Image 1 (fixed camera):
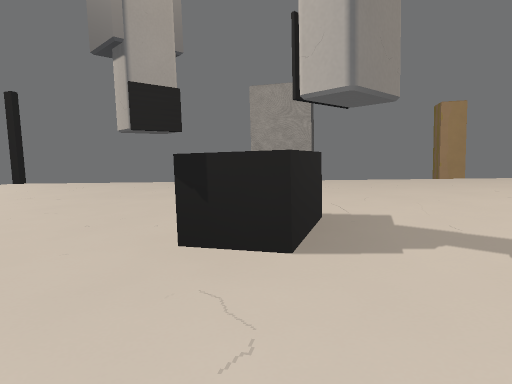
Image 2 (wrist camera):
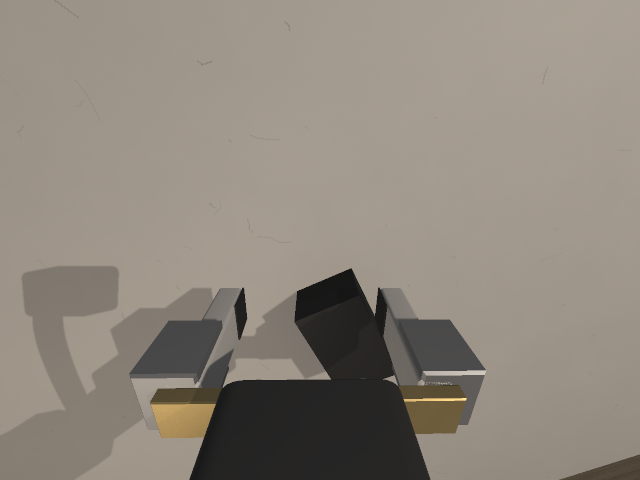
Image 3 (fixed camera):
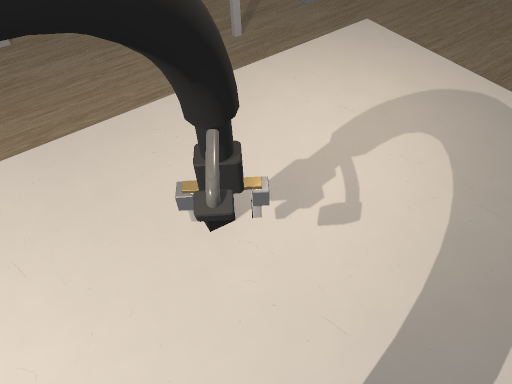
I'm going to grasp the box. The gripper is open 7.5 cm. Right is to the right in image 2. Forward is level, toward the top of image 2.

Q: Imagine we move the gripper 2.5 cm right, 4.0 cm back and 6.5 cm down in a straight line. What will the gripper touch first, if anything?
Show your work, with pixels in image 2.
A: Path of the gripper's tip: (311, 303) to (341, 296)
Height above the table: 4.4 cm to -2.1 cm
After 5.5 cm, a finger hits the table at (385, 286).
Answer: The table
